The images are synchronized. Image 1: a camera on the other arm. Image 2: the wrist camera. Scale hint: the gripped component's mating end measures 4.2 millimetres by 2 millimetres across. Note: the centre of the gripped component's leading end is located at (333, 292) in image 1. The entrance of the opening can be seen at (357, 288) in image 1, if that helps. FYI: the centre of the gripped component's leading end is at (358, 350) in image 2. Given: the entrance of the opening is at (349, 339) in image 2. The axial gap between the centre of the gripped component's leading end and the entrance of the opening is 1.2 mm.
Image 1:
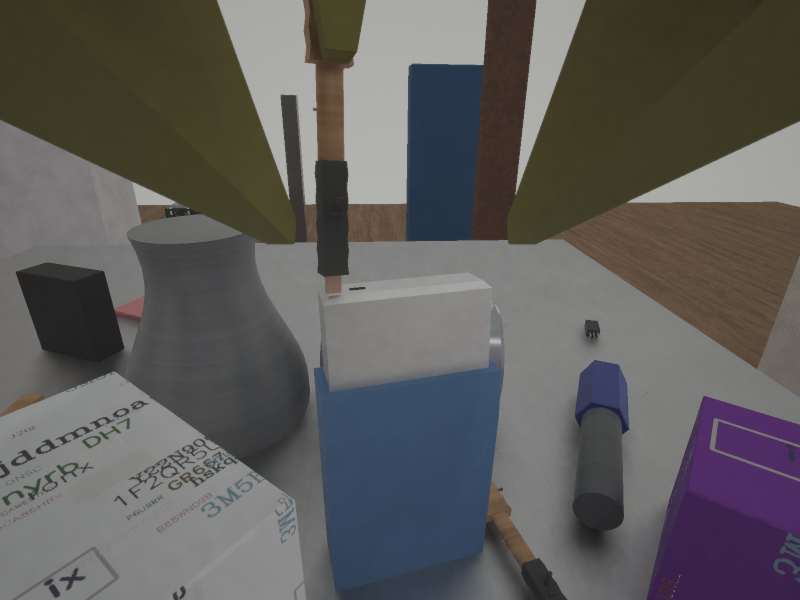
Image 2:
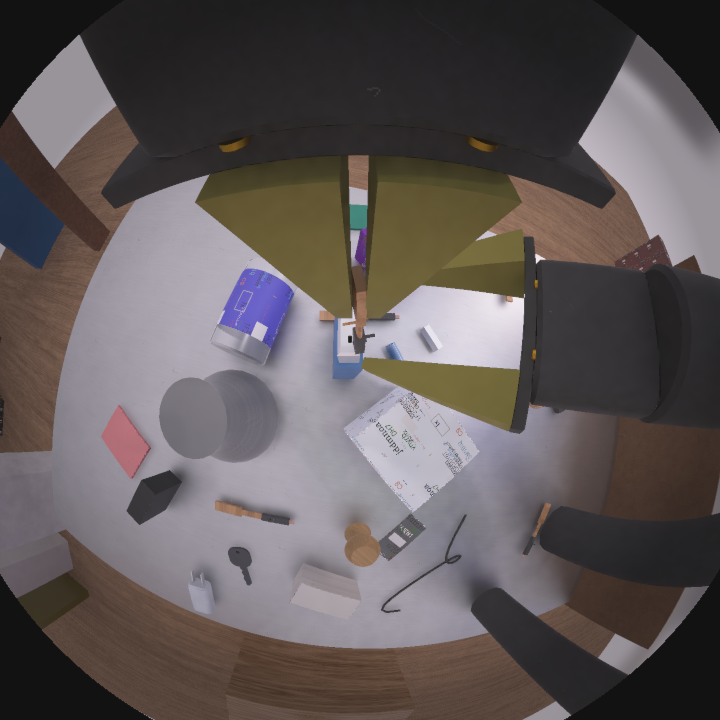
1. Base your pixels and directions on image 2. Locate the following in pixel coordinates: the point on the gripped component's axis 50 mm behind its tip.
(359, 319)
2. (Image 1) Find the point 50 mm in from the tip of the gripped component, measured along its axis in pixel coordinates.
(329, 88)
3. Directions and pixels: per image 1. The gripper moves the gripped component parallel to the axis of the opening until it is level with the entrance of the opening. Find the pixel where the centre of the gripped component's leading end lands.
(333, 296)
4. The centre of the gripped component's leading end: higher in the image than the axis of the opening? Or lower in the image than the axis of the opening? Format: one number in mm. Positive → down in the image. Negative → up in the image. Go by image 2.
7.5
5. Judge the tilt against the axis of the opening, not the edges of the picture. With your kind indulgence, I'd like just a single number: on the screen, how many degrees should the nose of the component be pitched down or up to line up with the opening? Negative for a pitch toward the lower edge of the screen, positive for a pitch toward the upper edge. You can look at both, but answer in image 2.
+3°
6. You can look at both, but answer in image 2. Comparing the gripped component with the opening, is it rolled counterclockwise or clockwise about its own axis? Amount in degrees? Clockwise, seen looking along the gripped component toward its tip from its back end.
Unclear from this view: probably between 5° clockwise and 30° counterclockwise. I'd look again from closer, or from another side.
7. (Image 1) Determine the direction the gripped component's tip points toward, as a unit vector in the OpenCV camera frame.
[-0.02, 0.96, 0.27]
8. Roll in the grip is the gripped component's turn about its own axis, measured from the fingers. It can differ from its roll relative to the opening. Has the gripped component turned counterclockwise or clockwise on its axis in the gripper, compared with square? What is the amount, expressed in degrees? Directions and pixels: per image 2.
Hard to tell from this view: somewhere between 16° clockwise and 19° counterclockwise. I'd look again from closer, or from another side.
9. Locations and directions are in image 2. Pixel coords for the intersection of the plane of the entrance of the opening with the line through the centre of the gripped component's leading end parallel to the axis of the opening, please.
(358, 350)
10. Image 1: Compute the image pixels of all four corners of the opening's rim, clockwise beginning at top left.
(348, 288), (364, 286), (366, 288), (349, 290)
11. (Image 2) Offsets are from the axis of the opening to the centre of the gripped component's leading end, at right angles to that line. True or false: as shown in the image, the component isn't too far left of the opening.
True
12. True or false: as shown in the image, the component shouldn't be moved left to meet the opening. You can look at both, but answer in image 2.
False
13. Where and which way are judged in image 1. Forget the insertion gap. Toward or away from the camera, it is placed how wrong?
Too much toward the camera
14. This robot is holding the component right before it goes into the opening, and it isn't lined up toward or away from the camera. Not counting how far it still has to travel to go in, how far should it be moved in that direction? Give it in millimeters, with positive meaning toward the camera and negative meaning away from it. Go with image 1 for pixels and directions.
-6.7 mm
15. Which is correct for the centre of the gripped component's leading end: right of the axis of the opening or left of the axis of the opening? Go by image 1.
Left
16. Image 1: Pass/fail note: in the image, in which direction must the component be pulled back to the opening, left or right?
Right
